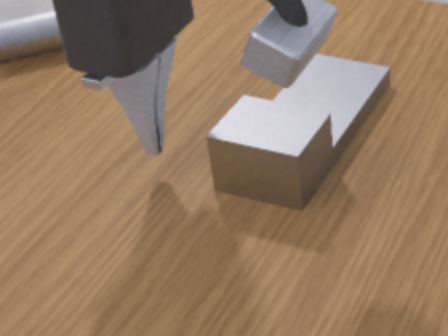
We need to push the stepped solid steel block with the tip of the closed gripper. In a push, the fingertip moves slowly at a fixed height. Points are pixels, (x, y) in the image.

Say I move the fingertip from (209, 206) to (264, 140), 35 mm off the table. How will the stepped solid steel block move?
It slides along with almost no turn.
